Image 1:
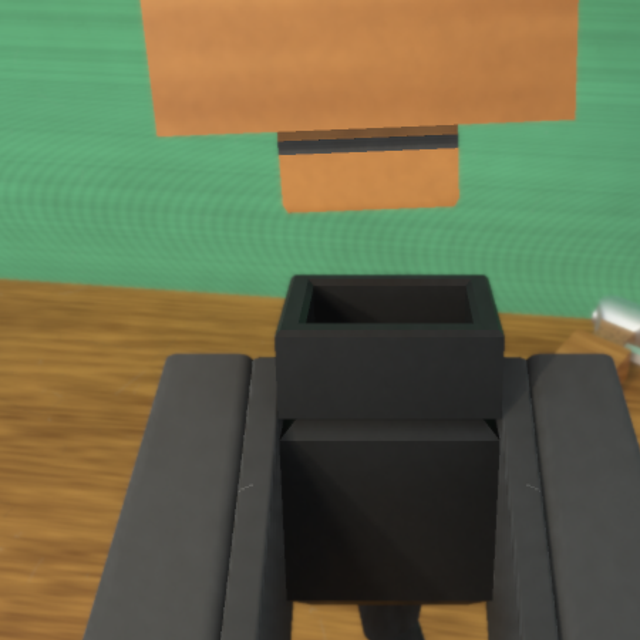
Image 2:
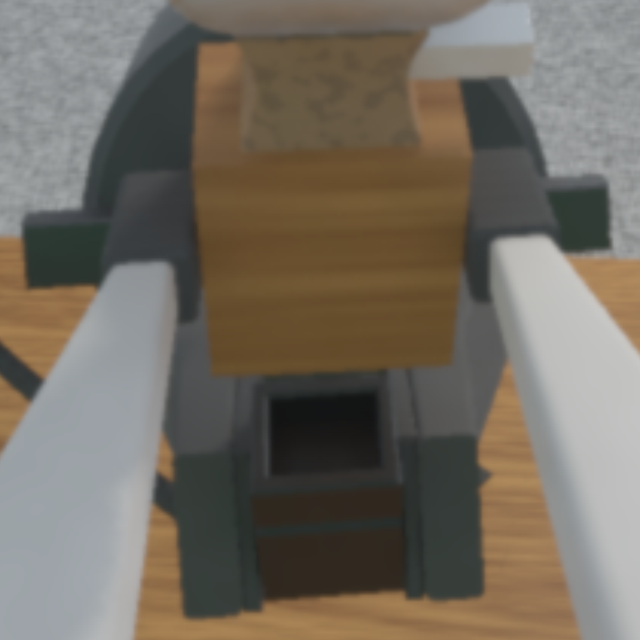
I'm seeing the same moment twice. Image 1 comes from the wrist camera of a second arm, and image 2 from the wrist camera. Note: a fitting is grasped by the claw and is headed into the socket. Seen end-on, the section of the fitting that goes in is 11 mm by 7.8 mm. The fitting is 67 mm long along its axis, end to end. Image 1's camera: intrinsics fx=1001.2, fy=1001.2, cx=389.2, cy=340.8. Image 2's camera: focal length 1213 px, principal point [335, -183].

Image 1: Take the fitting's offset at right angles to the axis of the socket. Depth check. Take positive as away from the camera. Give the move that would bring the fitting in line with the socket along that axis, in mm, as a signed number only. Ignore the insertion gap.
+5
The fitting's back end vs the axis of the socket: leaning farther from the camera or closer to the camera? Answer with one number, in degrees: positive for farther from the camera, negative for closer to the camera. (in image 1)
1.4
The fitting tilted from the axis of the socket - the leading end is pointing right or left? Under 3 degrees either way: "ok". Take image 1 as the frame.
ok
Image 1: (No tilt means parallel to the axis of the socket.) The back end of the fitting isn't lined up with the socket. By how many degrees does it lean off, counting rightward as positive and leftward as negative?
-2.3°
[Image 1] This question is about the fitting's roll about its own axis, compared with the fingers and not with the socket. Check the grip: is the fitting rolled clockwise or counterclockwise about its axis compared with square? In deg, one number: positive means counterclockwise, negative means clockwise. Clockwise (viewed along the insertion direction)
0.0
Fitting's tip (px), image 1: [372, 196]
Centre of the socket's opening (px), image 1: [389, 300]
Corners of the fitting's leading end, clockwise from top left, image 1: [298, 187], [448, 181], [454, 206], [288, 213]
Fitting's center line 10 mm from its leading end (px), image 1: [364, 39]
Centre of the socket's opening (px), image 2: [323, 430]
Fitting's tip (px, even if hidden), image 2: [328, 338]
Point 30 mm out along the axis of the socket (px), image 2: [309, 246]
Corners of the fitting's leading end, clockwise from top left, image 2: [279, 309], [374, 305], [380, 367], [280, 372]
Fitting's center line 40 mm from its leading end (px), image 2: [328, 69]
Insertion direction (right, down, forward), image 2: [0.04, 0.85, 0.53]
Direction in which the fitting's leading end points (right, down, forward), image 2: [0.00, 0.83, 0.55]
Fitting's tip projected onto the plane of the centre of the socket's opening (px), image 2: [331, 388]
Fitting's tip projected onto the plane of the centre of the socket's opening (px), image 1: [373, 323]
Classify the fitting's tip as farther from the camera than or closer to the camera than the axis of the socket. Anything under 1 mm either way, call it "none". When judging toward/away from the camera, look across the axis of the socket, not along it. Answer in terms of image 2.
Farther
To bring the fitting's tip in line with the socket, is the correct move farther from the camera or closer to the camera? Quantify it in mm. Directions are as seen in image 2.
Closer, 5 mm
